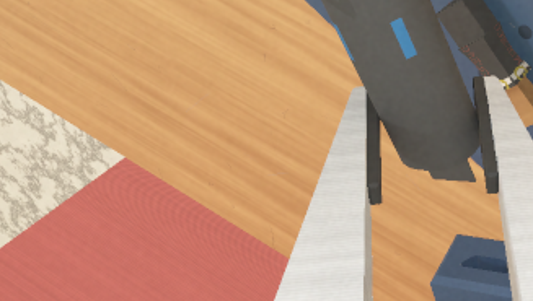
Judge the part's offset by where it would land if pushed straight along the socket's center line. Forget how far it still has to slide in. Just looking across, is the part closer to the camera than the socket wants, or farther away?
farther away
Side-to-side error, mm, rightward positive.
-1 mm
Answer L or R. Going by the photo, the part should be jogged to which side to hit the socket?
R
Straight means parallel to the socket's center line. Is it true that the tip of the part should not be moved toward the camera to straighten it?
No
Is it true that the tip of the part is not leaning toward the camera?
Yes
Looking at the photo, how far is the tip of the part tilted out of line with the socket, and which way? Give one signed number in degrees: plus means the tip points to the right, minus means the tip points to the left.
7°
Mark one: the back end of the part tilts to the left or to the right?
left
